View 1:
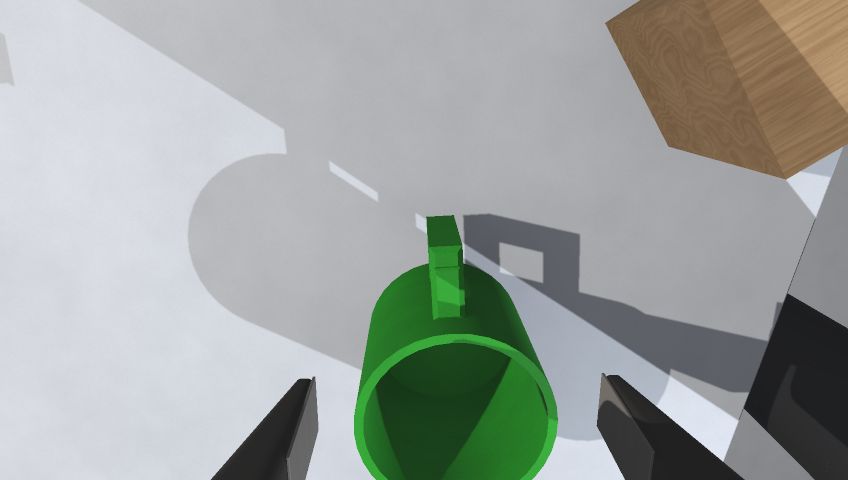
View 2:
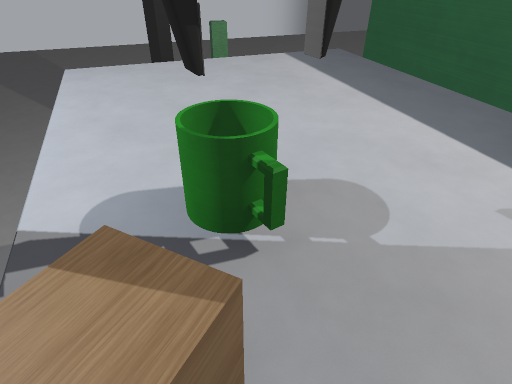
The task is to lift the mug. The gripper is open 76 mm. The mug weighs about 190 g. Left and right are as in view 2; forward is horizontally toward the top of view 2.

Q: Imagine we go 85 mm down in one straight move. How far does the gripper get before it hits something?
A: All the way
